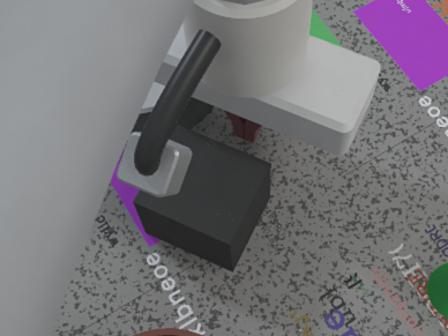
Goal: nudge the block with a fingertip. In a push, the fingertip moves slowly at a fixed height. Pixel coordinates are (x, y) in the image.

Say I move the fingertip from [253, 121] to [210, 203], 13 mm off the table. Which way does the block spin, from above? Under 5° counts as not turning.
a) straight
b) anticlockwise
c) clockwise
a
